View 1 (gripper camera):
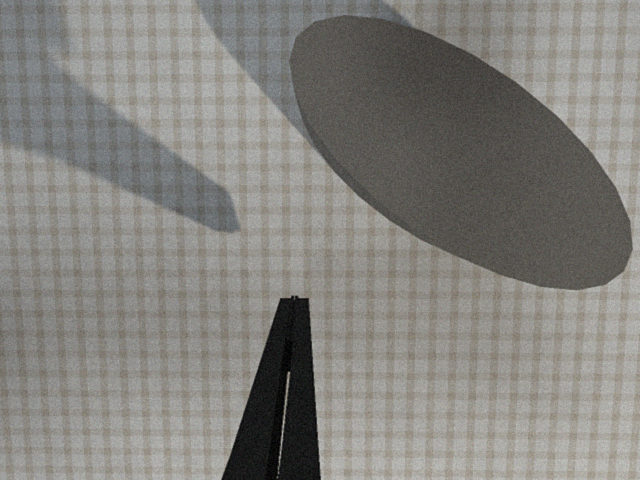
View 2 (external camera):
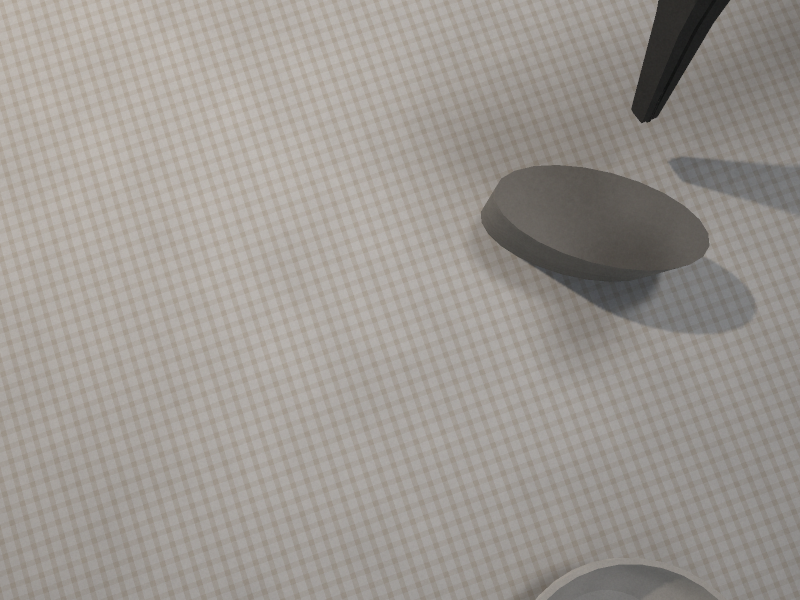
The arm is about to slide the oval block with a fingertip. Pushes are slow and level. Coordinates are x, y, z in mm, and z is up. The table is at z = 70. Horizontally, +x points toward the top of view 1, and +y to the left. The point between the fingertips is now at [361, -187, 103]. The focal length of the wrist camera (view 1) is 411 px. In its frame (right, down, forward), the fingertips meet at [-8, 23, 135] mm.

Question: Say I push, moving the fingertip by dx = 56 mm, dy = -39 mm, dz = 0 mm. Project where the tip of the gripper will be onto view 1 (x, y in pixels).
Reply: [418, 136]

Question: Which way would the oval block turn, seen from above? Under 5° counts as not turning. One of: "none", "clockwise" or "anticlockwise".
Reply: clockwise

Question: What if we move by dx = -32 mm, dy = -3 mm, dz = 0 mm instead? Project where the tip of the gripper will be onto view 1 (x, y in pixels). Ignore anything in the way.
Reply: [304, 401]

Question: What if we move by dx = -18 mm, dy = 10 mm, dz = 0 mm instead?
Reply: [267, 363]

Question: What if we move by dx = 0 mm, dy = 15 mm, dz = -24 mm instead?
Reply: [260, 293]

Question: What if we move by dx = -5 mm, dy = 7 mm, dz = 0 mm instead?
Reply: [275, 323]

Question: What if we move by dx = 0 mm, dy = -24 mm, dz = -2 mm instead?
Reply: [367, 308]
